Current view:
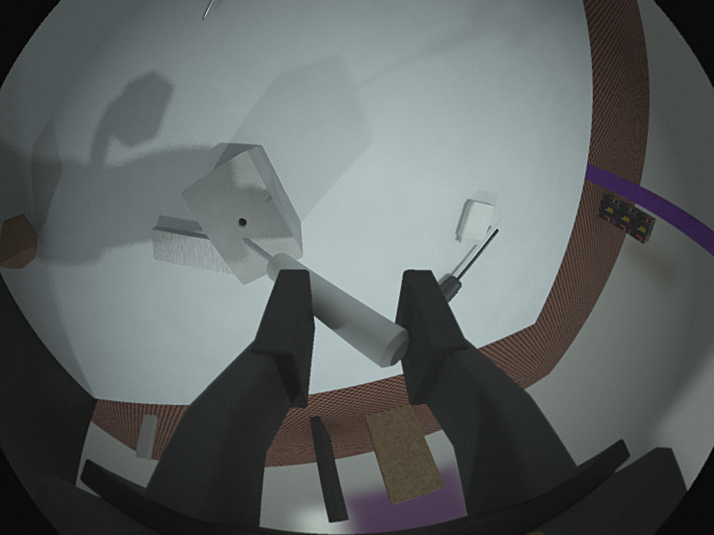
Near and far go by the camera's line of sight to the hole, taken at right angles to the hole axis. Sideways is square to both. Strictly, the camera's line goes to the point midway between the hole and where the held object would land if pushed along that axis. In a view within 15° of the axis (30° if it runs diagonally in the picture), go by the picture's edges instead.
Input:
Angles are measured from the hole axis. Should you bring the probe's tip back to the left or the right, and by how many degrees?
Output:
The right, 27°
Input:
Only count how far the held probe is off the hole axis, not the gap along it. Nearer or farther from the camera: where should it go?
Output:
nearer
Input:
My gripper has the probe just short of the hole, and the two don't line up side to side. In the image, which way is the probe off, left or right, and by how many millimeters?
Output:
Right, 4.4 mm
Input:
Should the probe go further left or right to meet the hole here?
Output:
left
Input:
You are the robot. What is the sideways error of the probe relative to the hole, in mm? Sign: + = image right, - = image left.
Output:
+4.4 mm
